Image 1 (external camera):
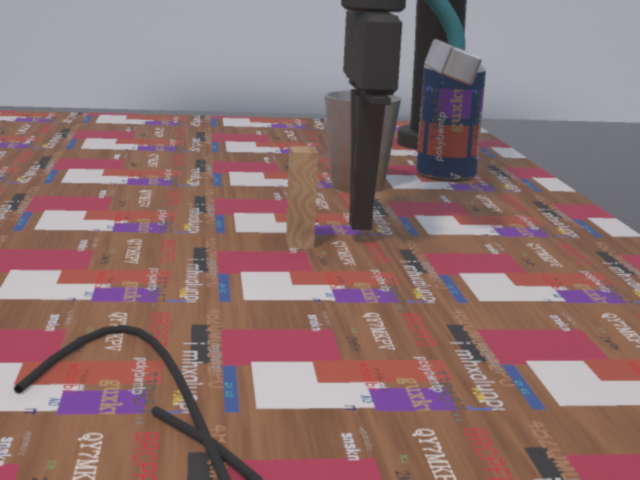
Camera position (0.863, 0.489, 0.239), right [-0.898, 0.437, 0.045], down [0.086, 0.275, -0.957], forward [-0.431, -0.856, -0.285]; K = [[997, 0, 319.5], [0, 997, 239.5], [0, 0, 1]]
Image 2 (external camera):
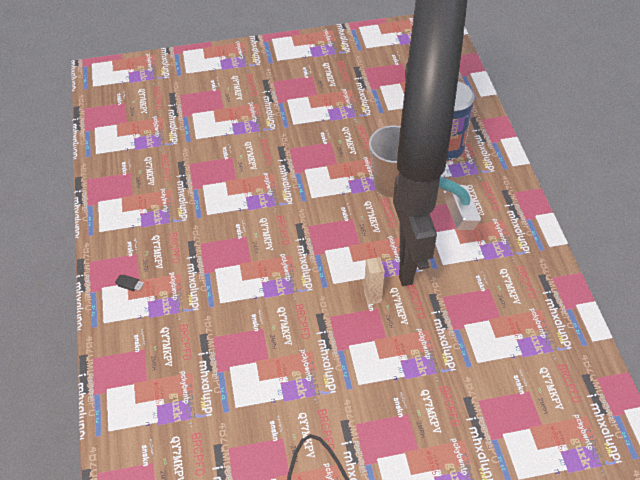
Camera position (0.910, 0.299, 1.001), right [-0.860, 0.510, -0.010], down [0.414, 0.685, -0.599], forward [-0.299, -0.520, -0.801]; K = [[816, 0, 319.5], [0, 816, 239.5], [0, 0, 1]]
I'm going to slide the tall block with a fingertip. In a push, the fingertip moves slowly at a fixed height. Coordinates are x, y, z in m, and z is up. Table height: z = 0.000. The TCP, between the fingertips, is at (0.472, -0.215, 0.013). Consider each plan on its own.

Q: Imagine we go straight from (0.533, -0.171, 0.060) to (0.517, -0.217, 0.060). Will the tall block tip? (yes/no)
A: yes

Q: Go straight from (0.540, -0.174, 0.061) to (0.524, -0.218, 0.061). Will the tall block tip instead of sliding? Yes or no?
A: Yes

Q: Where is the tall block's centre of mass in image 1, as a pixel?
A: (301, 197)

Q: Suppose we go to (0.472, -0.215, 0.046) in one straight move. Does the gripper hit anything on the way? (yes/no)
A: no

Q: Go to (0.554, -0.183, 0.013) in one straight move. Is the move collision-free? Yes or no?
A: No

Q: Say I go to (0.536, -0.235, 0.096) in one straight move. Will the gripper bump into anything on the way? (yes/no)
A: yes
